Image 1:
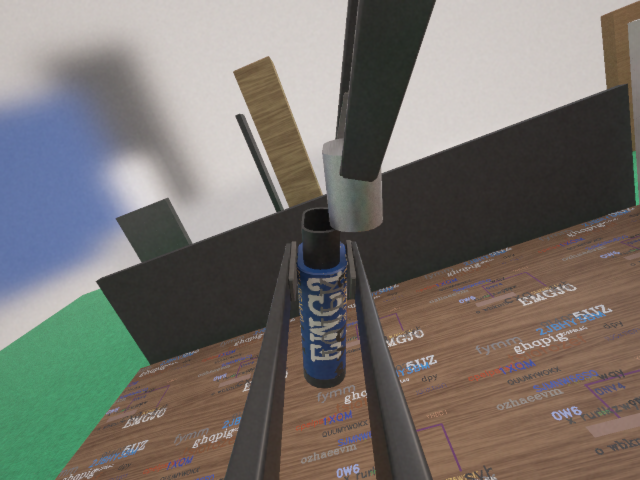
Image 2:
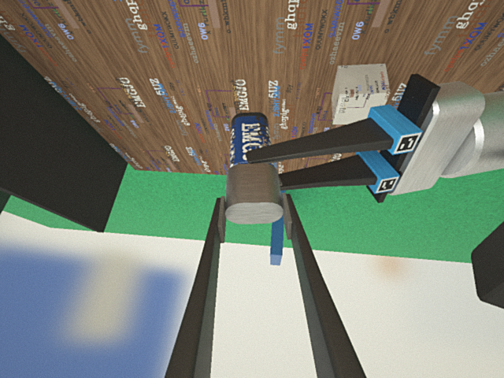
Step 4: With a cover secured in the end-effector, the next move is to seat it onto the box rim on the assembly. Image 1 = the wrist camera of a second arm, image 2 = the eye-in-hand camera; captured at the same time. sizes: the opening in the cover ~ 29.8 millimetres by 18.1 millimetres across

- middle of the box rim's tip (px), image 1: (320, 219)
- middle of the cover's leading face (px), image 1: (355, 215)
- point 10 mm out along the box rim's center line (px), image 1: (319, 197)
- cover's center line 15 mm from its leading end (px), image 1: (353, 182)
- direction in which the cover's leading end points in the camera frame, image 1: [0.11, 0.88, 0.45]
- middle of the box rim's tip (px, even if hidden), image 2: (253, 190)
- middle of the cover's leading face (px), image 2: (252, 175)
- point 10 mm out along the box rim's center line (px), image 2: (254, 200)
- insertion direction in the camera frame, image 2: [-0.04, -0.72, 0.70]
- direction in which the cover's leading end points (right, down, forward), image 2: [-0.04, -0.77, 0.63]
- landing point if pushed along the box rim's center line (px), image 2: (252, 174)
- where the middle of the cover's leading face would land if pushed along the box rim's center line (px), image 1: (355, 217)
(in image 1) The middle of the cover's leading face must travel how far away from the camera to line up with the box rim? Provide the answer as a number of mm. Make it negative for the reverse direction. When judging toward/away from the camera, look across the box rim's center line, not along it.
-1
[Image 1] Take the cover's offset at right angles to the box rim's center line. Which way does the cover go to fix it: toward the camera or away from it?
Toward the camera, 1 mm.
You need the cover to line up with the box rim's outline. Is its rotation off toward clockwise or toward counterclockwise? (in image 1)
It's off toward clockwise.
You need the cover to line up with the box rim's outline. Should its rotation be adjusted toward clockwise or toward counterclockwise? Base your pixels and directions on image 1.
It should be adjusted toward counterclockwise.
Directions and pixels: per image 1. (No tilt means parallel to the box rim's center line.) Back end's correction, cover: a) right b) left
a
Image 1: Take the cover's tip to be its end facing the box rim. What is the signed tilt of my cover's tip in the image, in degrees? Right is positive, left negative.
5°
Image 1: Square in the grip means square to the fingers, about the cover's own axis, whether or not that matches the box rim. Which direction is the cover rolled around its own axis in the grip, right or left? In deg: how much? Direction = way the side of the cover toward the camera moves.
left, 3°
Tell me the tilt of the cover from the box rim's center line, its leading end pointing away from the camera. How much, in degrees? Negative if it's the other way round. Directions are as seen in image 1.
0
